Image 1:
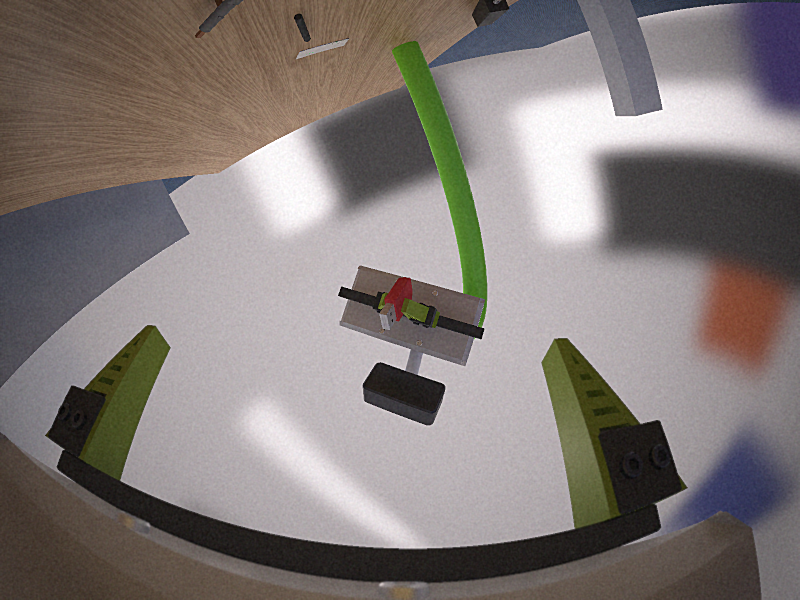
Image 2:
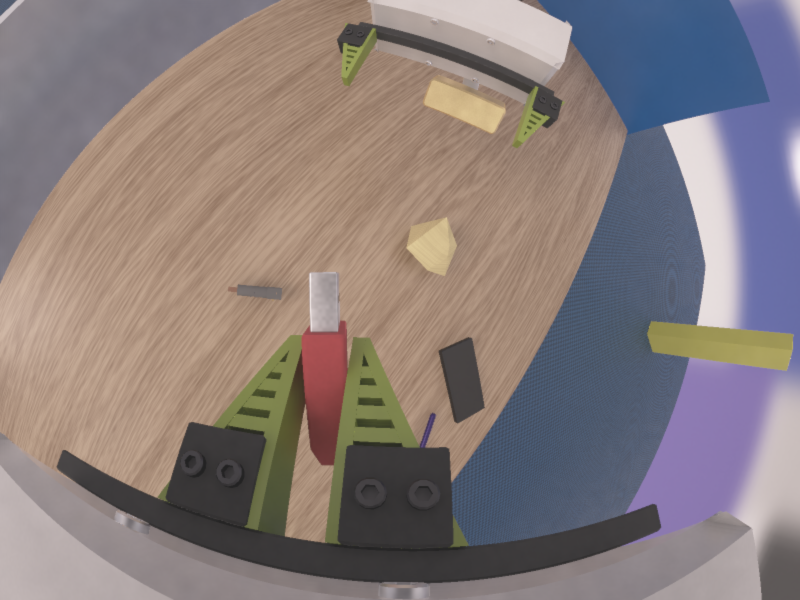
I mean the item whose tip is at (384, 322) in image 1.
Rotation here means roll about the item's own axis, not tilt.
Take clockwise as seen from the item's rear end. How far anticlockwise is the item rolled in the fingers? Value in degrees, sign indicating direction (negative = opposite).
-10
